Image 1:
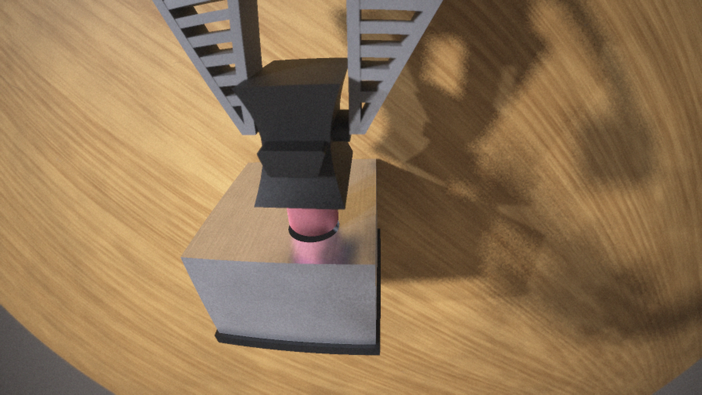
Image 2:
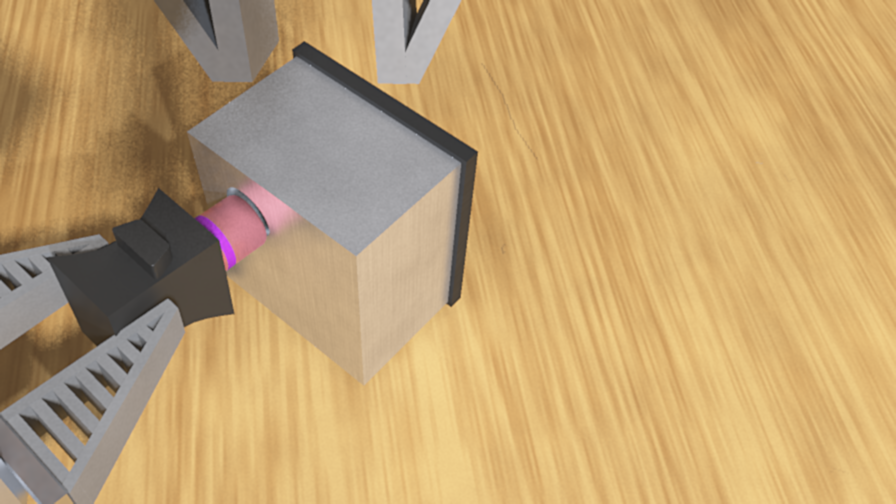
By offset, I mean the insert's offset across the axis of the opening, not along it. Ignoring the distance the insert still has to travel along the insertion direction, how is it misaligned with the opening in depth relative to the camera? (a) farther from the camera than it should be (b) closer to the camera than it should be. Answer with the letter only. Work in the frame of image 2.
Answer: a

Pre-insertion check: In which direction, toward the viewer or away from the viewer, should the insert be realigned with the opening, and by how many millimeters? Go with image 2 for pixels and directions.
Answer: Toward the viewer, 1.8 mm

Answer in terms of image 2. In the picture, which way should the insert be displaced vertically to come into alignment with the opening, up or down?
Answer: Up

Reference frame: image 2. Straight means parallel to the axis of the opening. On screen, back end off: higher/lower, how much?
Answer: Higher, 3°
